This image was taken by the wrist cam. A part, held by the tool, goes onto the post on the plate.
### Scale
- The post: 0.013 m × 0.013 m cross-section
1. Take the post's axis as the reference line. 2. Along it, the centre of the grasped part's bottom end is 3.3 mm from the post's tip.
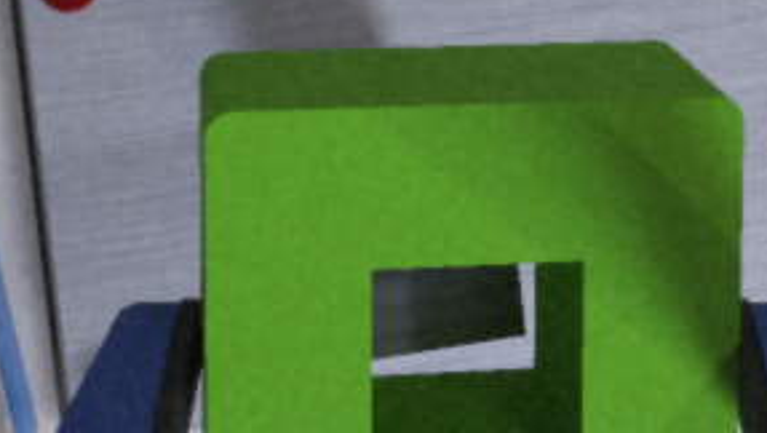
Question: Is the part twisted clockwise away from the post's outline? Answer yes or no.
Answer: Yes
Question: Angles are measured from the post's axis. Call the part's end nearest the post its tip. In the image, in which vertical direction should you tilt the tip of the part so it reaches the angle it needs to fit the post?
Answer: Down
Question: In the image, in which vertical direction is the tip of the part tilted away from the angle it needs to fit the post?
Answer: Up
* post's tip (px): [434, 265]
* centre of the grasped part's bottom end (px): [441, 280]
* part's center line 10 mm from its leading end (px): [460, 326]
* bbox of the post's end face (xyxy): [340, 168, 526, 362]
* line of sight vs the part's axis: 20 deg
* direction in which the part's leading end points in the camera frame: [-0.15, -0.09, 0.98]
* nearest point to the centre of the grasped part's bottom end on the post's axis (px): [440, 274]
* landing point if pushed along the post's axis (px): [434, 270]
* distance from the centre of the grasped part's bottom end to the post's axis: 0.4 mm
